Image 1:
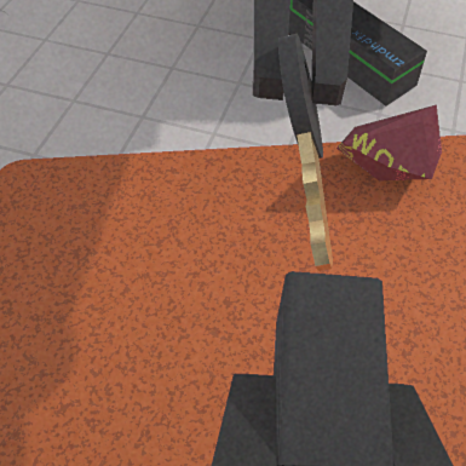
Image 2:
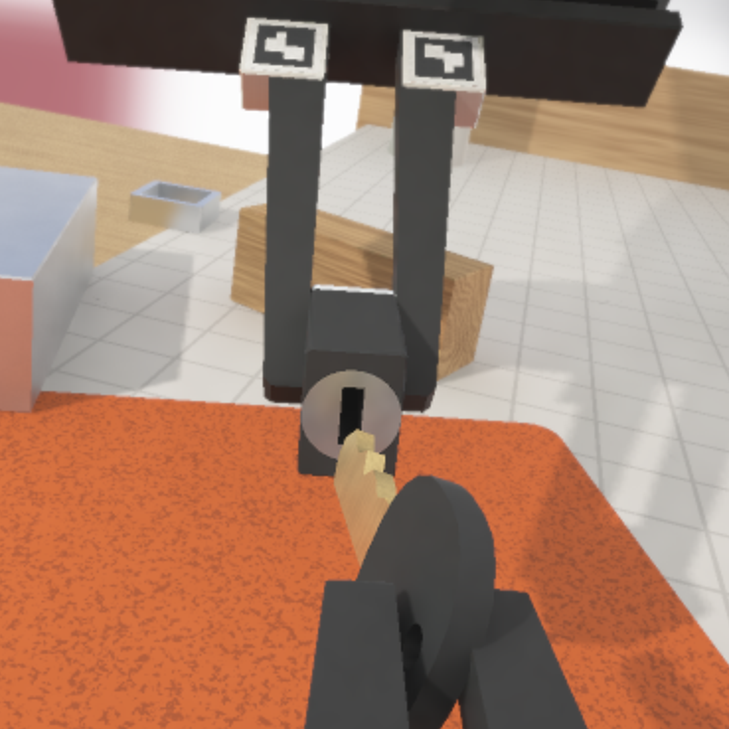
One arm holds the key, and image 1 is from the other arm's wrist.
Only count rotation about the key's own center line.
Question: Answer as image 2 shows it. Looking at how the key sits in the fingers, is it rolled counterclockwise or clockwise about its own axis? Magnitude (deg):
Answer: 18° clockwise
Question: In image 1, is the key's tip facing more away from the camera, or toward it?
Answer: Toward
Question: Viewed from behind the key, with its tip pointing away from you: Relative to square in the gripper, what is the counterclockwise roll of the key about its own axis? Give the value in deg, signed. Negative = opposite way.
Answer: -18
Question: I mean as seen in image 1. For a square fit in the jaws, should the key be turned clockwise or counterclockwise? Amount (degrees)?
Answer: 18° clockwise
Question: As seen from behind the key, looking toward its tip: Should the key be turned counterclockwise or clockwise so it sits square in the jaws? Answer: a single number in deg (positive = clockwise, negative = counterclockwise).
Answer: -18
